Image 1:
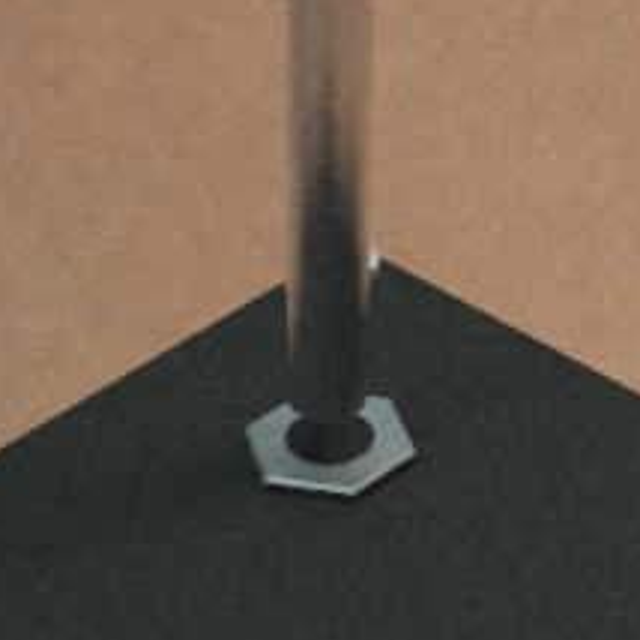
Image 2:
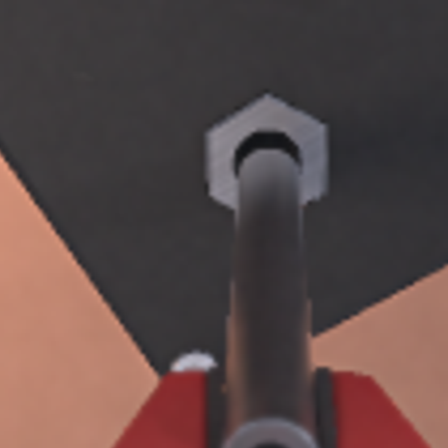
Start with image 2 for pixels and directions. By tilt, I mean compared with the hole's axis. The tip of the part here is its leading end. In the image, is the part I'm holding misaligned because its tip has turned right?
Yes

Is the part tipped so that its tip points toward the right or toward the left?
Its tip points toward the right.

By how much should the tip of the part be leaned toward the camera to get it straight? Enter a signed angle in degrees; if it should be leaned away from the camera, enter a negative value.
3°

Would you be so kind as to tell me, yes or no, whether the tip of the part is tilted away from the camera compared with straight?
Yes
